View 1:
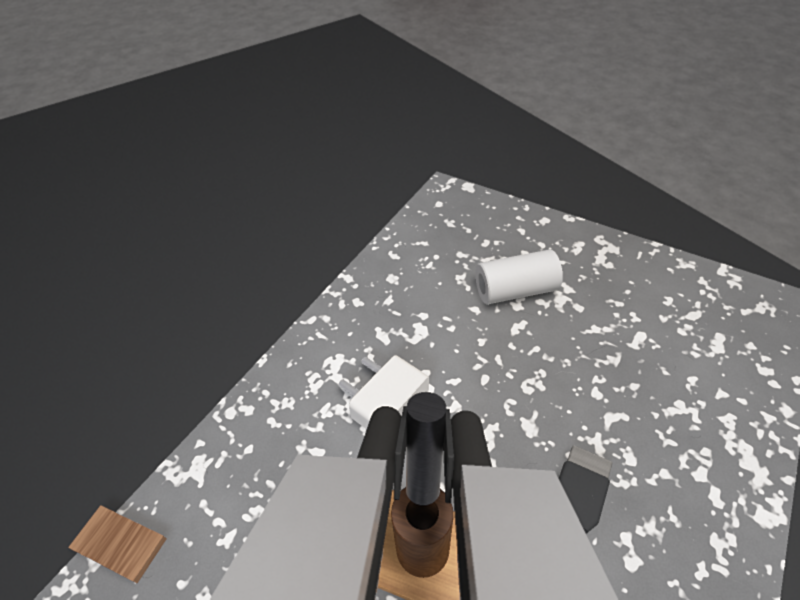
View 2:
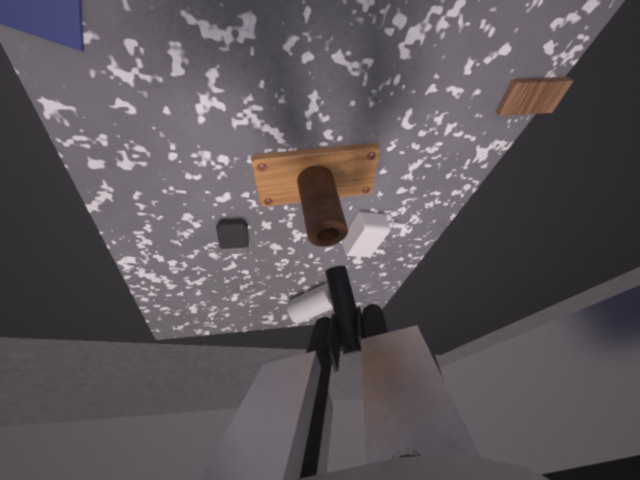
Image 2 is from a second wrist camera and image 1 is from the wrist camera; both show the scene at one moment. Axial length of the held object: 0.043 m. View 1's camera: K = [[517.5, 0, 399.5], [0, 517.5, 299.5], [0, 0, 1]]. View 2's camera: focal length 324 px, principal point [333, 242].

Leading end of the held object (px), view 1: [422, 489]
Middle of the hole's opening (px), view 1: [422, 512]
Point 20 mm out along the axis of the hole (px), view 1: [421, 492]
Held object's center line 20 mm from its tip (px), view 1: [424, 453]
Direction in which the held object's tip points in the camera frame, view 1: [0.00, 0.80, 0.60]
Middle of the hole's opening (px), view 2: [328, 234]
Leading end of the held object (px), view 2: [335, 269]
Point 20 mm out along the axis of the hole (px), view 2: [335, 264]
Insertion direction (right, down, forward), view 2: [-0.19, -0.80, 0.57]
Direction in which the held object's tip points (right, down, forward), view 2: [-0.22, -0.90, 0.38]
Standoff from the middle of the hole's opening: 2.36 cm
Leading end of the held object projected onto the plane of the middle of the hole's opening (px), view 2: [327, 234]
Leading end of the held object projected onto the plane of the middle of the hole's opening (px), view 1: [423, 512]
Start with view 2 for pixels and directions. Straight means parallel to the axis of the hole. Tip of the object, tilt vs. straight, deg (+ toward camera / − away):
12°
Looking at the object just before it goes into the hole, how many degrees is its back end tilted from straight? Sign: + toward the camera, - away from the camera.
-12°
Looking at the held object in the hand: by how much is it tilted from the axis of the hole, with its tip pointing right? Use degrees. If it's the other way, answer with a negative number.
0
